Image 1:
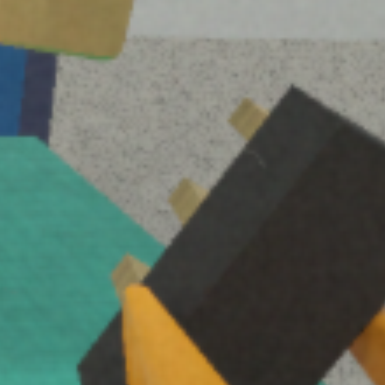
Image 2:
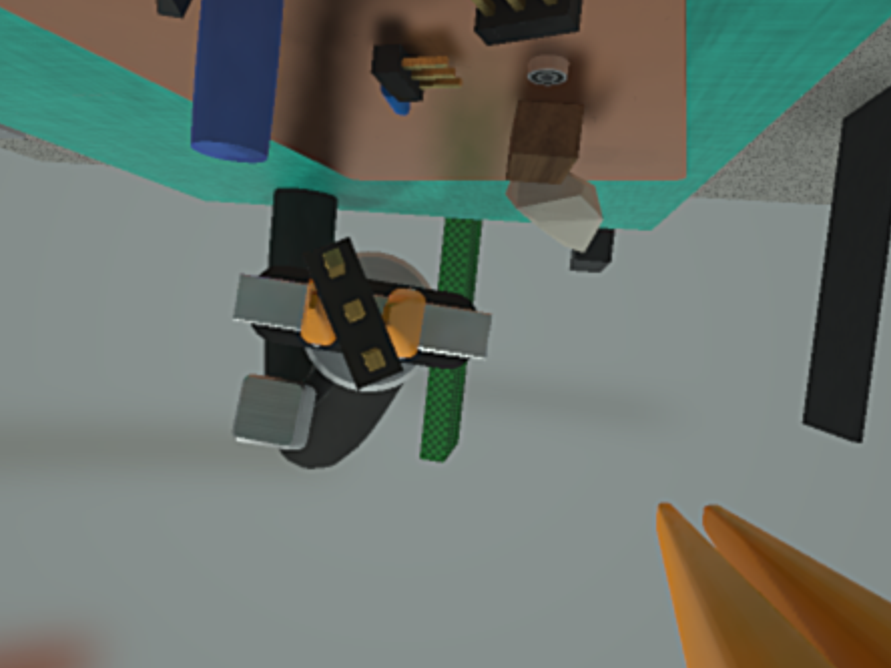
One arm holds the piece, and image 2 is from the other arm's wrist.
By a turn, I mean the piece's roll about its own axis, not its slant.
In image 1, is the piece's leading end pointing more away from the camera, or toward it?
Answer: away
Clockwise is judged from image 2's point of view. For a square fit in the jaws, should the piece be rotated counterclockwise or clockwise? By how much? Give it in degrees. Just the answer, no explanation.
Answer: 31 deg clockwise
